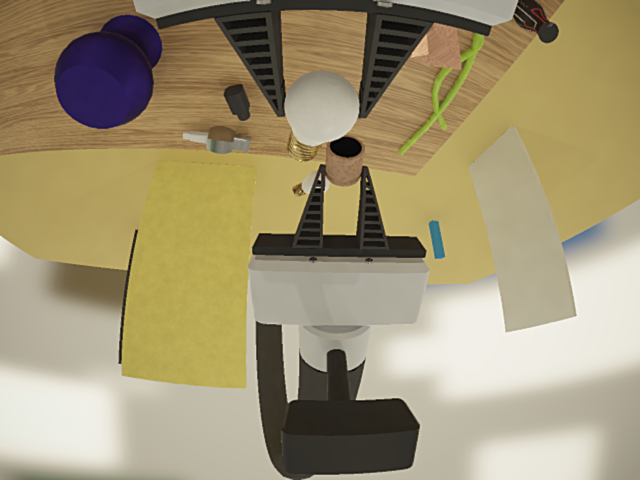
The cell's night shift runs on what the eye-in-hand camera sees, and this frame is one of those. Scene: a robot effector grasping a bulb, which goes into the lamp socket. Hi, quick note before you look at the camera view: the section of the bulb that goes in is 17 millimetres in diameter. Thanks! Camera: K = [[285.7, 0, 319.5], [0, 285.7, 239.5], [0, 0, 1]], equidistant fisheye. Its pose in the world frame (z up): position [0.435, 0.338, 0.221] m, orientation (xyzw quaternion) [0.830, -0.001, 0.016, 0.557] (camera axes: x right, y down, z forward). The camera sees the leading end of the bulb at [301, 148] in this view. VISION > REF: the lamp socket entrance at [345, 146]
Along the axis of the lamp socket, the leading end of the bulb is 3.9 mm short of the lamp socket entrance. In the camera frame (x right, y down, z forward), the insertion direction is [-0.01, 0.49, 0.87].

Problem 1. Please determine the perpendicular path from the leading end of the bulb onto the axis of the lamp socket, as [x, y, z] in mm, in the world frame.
[24.1, -0.7, -5.7]

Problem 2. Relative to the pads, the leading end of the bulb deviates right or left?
Left

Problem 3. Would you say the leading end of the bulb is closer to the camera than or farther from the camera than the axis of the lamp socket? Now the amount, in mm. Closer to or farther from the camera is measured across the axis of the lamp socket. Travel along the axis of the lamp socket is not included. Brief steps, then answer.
Leading end at [301, 148], lamp socket at [345, 146]
Gap along the axis ≈ 3.9 mm
Pushed straight in, it lands at [301, 153]
Its miss has a component of 8.8 px closer to the camera
Scale that way ≈ 1.23 px/mm
Offset = 8.8 / 1.23 = 7.2 mm
=> 7.2 mm closer

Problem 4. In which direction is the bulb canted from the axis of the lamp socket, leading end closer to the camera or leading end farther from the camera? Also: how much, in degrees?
15° farther

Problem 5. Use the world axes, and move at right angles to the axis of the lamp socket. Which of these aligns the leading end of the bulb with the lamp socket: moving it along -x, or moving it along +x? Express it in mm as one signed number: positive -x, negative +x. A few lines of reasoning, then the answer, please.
Move right ≈ 23.7 mm, along [1.00, 0.01, 0.06]
Move farther from the camera ≈ 7.2 mm, along [0.06, -0.12, -0.99]
x: 23.7 × 1.0 + 7.2 × 0.06 = 24.1 mm
=> -24.1

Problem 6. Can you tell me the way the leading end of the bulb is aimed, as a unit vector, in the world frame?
[-0.27, -0.95, -0.15]
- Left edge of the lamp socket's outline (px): [329, 145]
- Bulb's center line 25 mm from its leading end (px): [314, 121]
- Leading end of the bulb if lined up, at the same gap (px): [346, 141]
